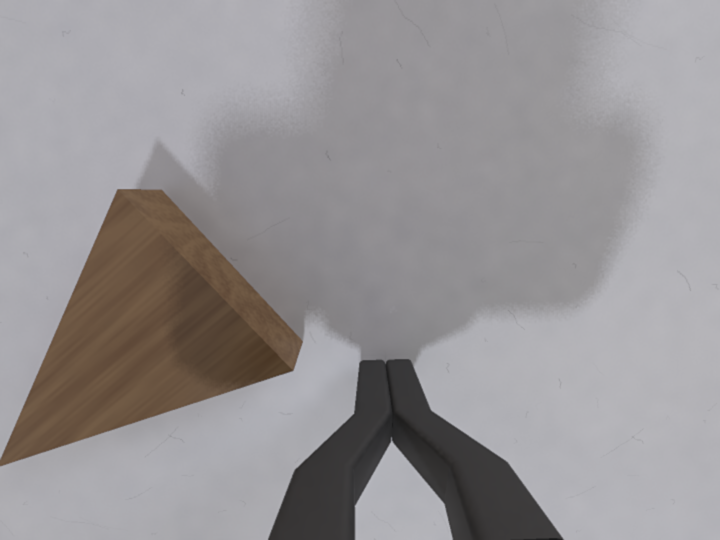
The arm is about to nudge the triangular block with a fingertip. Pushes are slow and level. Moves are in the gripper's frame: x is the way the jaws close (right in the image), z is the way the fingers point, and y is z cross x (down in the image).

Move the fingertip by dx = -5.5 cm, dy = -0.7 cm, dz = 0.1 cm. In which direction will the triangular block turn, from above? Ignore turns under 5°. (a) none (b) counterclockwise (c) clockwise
b

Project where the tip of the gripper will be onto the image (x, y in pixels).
(219, 360)

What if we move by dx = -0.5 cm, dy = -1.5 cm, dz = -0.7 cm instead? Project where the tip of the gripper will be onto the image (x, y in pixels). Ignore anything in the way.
(371, 354)
